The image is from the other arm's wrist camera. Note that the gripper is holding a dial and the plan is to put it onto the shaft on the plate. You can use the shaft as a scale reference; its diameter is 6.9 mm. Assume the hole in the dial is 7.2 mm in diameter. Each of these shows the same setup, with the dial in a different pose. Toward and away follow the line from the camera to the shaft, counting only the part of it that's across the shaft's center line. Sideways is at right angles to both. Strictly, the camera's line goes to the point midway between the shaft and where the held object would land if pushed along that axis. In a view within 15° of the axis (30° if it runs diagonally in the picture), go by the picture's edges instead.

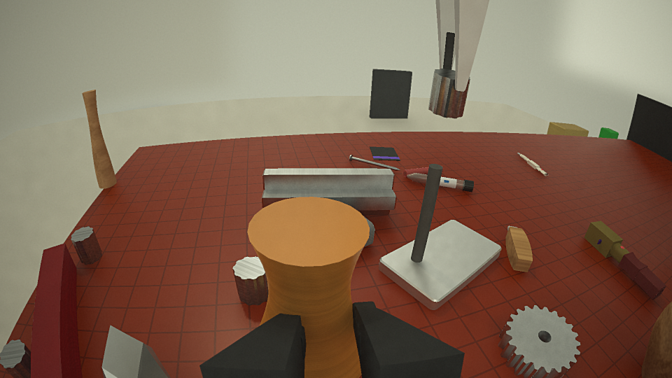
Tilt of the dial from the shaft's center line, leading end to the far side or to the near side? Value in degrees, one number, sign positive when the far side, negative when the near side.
+10

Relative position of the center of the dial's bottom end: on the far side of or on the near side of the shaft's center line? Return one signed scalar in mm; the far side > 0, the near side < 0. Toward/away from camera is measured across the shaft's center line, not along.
+6.8
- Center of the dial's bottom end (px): [445, 110]

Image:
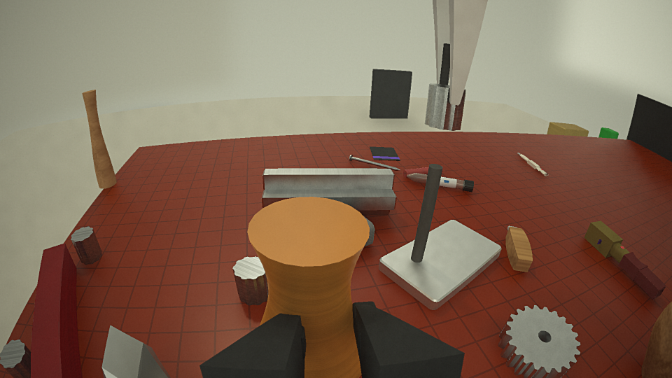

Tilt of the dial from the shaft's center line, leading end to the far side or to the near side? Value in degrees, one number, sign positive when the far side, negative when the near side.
-2

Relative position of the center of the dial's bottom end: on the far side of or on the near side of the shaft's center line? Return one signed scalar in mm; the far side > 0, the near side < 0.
-0.1
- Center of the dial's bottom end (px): [442, 125]

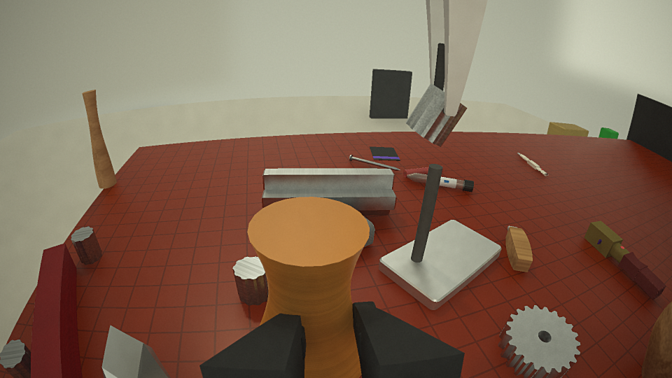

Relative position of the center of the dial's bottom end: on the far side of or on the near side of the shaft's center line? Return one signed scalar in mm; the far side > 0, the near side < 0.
-23.2
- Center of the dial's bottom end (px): [423, 134]

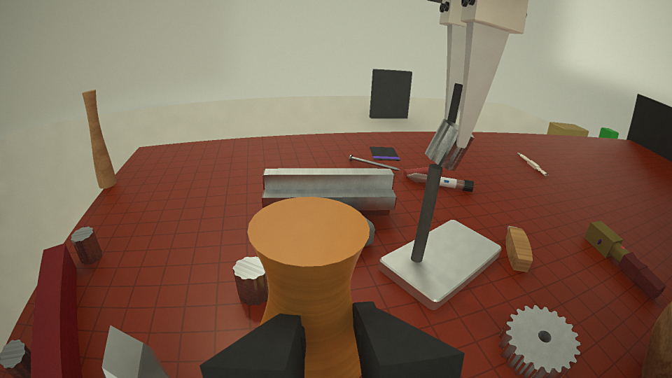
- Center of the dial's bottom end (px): [440, 160]

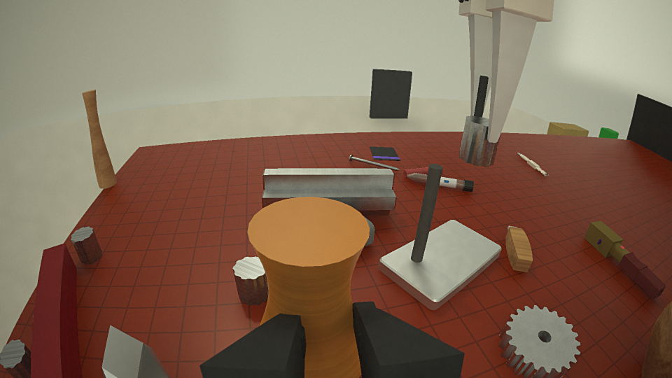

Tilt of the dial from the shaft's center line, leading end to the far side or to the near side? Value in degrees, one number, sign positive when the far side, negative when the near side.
0

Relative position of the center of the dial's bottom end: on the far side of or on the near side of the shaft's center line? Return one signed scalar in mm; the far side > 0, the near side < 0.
-1.4
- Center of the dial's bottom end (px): [476, 159]

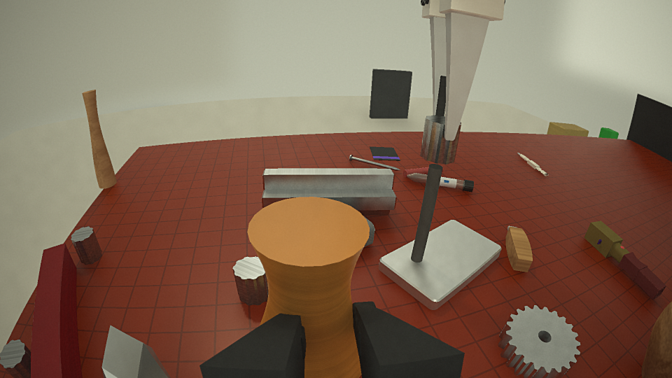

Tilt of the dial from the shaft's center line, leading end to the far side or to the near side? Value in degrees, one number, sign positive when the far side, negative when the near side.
0

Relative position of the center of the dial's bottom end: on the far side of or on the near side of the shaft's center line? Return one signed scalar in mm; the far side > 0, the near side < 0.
0.0
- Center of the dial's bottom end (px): [437, 157]

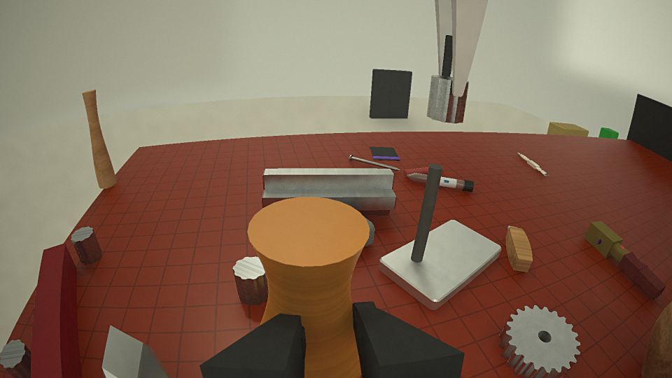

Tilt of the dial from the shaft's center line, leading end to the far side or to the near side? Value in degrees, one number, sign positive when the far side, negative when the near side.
0

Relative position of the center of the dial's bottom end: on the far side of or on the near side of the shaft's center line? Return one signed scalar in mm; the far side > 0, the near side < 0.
-1.3
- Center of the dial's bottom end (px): [444, 118]

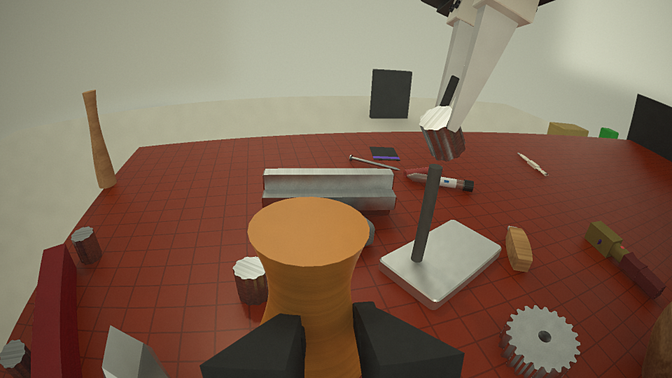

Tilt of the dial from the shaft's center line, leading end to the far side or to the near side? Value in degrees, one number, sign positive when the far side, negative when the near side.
+26

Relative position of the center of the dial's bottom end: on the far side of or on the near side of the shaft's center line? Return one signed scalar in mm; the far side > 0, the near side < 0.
-1.5
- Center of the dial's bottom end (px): [448, 148]
